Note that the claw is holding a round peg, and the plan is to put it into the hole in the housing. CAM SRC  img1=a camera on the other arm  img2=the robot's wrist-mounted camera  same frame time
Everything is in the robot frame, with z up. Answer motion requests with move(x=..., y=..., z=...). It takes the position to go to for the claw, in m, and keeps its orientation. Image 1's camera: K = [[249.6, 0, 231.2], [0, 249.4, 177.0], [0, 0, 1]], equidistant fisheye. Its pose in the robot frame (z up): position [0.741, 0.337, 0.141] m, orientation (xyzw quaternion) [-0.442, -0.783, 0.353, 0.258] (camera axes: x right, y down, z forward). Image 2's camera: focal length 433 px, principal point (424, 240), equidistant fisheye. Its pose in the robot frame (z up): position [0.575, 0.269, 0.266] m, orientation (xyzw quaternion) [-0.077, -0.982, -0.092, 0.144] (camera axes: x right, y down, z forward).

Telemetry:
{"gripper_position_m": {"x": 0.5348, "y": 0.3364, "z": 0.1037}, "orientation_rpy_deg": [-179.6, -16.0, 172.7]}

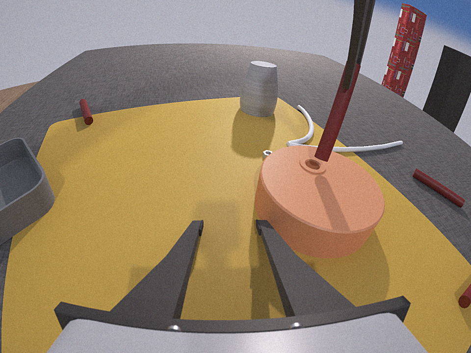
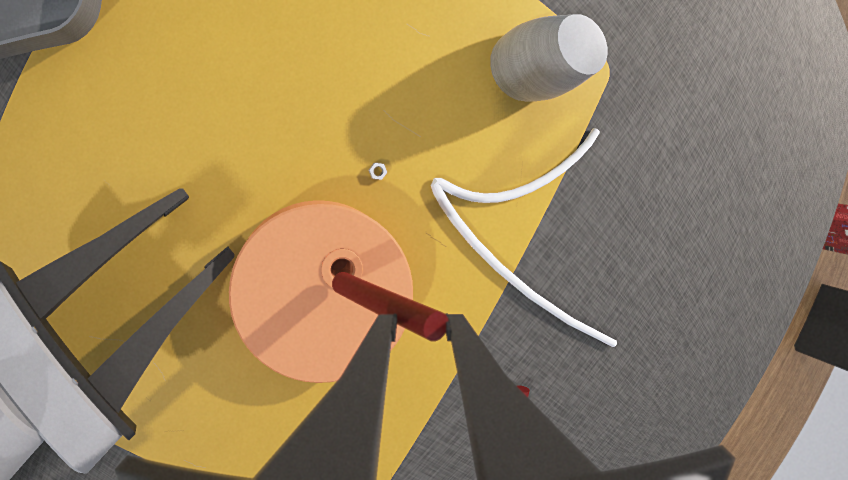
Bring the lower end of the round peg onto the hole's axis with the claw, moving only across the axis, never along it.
move(x=0.5329, y=0.3315, z=0.1037)
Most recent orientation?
[-179.6, -16.0, 172.7]
